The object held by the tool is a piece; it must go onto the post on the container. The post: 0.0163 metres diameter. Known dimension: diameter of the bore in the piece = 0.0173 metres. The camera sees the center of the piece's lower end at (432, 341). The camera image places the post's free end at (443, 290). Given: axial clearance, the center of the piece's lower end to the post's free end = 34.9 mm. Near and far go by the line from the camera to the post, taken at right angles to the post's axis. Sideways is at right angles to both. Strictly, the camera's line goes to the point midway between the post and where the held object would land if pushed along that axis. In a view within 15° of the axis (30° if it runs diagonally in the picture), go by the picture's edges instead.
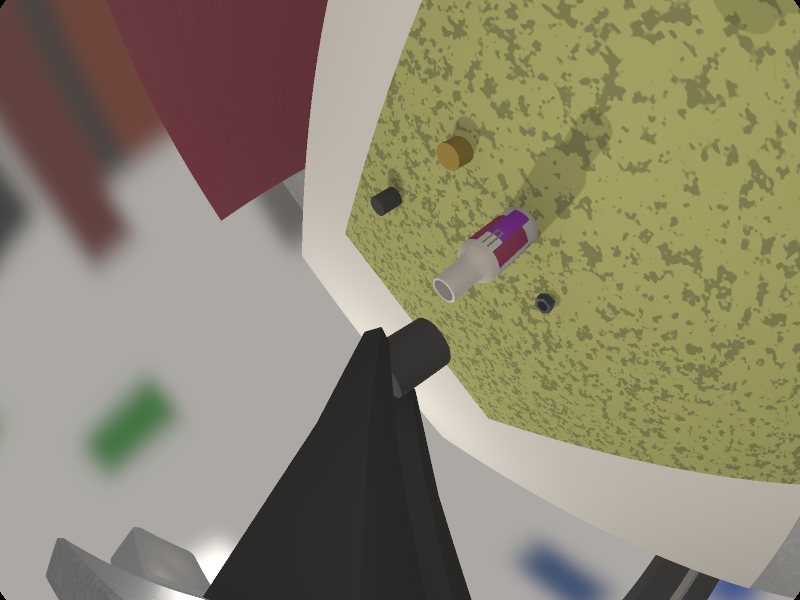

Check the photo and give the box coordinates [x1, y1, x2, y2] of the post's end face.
[432, 277, 454, 303]
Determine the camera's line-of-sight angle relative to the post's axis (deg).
65°
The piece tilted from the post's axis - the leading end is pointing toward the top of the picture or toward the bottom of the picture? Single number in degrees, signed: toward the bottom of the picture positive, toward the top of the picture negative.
7
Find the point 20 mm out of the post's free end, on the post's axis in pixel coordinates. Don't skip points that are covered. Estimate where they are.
(415, 313)
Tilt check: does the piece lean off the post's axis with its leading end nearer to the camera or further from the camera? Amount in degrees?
further, 7°
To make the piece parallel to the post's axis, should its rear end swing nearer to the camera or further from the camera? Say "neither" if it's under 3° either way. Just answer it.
further
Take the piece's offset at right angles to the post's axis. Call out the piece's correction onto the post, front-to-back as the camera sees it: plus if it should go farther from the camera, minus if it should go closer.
+38 mm
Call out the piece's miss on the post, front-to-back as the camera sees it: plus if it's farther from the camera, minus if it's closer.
-38 mm
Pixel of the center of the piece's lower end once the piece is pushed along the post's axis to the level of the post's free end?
(492, 287)
